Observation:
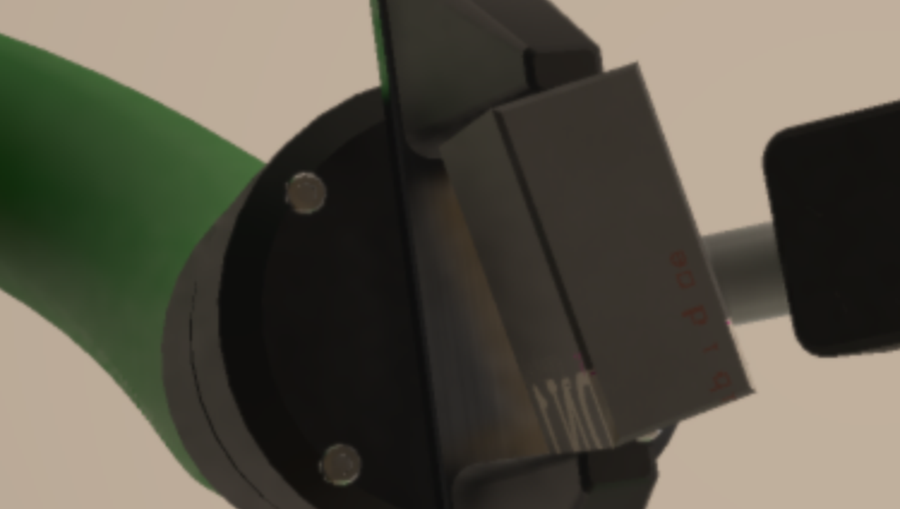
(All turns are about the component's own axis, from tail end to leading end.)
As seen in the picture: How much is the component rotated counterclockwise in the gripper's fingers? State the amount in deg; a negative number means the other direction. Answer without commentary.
13
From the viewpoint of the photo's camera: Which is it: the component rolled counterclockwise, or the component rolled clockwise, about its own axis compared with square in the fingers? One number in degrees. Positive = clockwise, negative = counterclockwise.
-13
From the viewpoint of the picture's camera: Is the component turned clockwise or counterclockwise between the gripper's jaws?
counterclockwise
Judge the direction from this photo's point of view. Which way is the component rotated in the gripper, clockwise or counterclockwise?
counterclockwise
